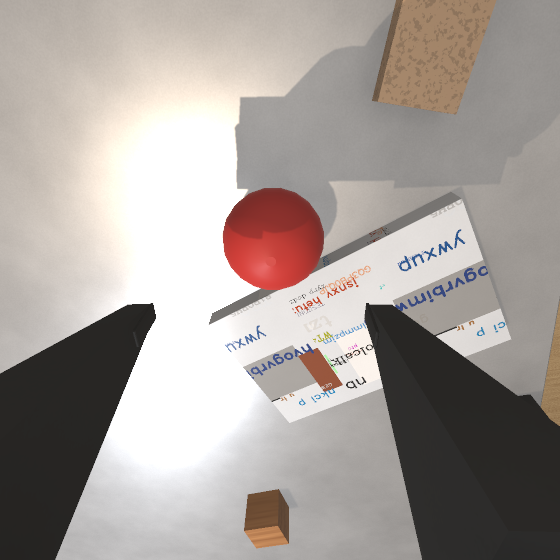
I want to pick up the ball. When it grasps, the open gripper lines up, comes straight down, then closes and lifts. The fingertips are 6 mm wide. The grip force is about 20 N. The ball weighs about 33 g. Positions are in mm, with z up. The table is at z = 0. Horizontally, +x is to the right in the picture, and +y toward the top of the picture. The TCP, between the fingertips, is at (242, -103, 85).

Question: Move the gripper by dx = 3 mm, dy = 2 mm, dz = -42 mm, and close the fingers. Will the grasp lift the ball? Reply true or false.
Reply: false
